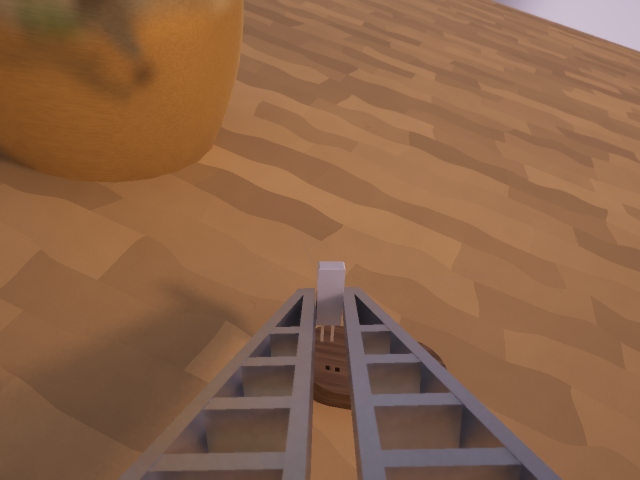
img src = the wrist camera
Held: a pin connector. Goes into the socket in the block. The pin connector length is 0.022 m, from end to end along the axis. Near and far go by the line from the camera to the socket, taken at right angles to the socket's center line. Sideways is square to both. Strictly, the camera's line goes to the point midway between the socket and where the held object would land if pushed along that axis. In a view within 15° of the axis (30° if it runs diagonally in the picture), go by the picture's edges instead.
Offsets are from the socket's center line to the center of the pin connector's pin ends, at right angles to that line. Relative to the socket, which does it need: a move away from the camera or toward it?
toward
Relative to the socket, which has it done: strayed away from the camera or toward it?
away
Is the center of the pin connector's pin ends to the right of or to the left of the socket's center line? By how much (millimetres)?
left, 4.3 mm
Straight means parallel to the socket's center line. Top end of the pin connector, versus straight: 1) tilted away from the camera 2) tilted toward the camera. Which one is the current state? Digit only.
1
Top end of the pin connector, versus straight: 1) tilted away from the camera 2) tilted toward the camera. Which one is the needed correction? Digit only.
2
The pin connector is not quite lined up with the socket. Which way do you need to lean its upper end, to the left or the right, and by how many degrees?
To the right, 15.2°
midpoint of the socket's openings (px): (332, 368)
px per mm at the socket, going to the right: 3.9
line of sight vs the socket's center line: 33.6 degrees
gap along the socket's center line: 6.9 mm
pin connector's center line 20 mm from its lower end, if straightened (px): (348, 290)
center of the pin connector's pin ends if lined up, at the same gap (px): (339, 354)
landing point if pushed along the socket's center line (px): (320, 354)
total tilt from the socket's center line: 18.5 degrees
